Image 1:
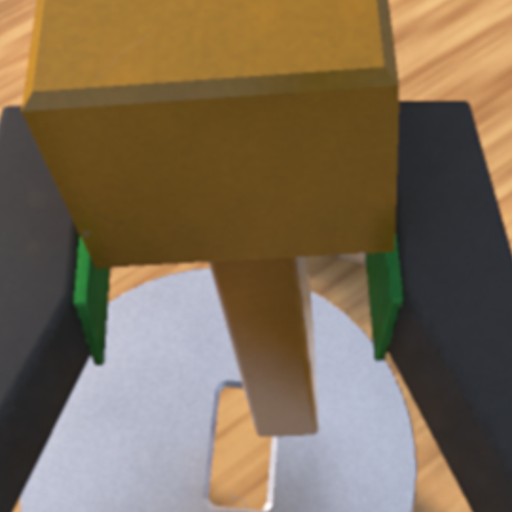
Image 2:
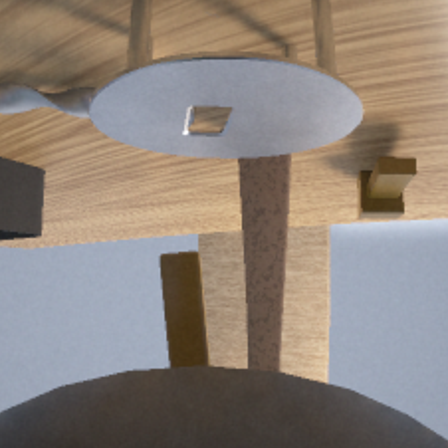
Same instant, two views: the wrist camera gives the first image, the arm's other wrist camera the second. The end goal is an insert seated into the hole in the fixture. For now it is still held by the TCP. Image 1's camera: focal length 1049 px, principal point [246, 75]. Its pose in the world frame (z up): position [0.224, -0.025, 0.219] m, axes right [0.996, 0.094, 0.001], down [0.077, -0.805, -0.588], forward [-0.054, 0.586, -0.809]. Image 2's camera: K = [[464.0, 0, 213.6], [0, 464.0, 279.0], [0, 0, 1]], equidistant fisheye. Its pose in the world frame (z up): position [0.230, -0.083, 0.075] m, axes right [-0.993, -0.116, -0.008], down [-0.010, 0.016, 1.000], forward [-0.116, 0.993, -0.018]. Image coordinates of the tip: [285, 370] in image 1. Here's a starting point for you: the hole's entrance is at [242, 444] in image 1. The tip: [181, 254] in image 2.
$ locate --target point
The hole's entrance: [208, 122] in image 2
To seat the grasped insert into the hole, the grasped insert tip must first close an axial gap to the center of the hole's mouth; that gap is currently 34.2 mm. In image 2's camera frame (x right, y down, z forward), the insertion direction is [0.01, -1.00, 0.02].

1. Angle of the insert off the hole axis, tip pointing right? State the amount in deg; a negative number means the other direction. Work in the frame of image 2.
-6
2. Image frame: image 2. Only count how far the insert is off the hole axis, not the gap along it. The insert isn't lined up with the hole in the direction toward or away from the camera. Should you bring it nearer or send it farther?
Nearer
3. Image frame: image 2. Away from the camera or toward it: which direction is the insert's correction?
Toward the camera.
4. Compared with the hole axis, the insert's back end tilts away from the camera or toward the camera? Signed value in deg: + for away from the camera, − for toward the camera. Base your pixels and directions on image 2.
1
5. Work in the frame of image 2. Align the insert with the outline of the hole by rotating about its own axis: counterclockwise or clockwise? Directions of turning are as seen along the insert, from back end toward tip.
Clockwise
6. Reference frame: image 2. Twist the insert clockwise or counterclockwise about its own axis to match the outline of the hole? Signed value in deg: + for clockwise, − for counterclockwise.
6
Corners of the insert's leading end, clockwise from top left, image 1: [257, 313], [309, 310], [315, 432], [259, 434]
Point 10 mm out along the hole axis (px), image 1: [242, 426]
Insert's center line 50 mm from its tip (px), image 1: [254, 203]
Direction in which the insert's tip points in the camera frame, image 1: [0.10, 0.60, 0.80]
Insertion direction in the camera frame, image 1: [0.00, 0.59, 0.81]
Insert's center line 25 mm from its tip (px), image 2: [190, 354]
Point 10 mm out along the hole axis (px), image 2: [208, 159]
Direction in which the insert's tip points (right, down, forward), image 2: [-0.09, -1.00, 0.00]
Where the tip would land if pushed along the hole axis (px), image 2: [183, 123]
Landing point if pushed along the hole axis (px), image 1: [279, 441]
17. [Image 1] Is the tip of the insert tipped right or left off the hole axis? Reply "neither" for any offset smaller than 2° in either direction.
Right
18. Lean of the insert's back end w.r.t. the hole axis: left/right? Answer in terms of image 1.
Left
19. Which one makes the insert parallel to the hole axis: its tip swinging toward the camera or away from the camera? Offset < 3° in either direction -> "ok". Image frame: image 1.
ok
